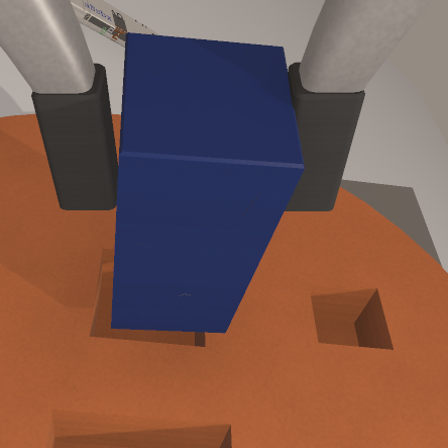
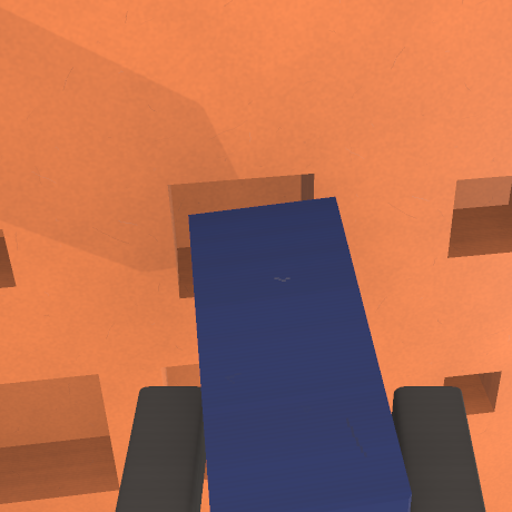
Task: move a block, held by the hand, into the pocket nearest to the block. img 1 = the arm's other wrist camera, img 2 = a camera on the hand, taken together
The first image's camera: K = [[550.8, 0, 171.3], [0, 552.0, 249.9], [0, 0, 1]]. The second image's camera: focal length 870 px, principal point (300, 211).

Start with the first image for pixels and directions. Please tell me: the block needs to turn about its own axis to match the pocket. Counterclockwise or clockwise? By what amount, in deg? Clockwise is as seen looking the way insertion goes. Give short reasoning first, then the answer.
Across its tip, its midline runs from (113, 278) to (222, 283)
Matched to the pocket, that would run from (113, 275) to (222, 286)
So it's rolled about 3° counterclockwise
=> 3° clockwise

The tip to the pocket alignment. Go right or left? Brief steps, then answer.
Tip at (168, 281), pocket at (151, 294)
Gap along the axis ≈ 5.6 mm
Pushed straight in, it lands at (165, 295)
Its miss has a component of 14.6 px right
Scale that way ≈ 4.35 px/mm
Offset = 14.6 / 4.35 = 3.4 mm
=> left

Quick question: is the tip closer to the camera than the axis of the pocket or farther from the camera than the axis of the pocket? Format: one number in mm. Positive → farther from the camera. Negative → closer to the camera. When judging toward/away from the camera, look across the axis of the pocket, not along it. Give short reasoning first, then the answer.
The first image: tip at (168, 281), pocket at (151, 294)
The second image: tip at (266, 254), pocket at (244, 238)
Let g be the gap along the axis, d the offset away from the first image's camera, and s the offset to the right in the first image
s ≈ 3.4 mm
In the first image it looks 3.6 mm out along the axis: 0.6 g + 0.8 d - 0.02 s = 3.6
In the second image it looks 3.4 mm out along the axis: 0.59 g - 0.79 d + 0.14 s = 3.4
Solving: g = 5.5 mm, d = 0.4 mm
=> 0.4

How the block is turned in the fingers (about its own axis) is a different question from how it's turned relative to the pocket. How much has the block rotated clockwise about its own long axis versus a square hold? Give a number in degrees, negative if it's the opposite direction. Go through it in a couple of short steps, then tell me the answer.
Across its tip, its midline runs from (113, 278) to (222, 283)
Square in the fingers, that would run from (113, 276) to (222, 285)
So it's rolled about 2° counterclockwise
=> -2

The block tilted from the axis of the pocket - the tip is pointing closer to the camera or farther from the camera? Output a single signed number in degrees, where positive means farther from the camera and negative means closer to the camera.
9
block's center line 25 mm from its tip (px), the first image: (182, 215)
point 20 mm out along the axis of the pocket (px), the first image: (159, 236)
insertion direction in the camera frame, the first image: [-0.12, 0.65, 0.75]
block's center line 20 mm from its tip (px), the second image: (281, 346)
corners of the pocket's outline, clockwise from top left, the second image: (167, 184), (314, 173), (313, 286), (179, 298)
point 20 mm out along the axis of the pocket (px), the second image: (255, 311)
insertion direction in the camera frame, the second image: [-0.14, -0.56, 0.81]
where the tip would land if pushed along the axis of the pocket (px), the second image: (263, 236)
